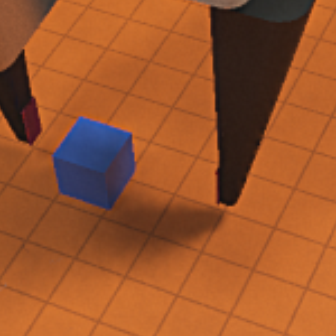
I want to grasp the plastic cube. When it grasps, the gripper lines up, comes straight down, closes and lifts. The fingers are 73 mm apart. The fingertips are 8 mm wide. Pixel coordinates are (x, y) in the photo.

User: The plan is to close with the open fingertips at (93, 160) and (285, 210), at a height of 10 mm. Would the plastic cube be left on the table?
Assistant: Yes
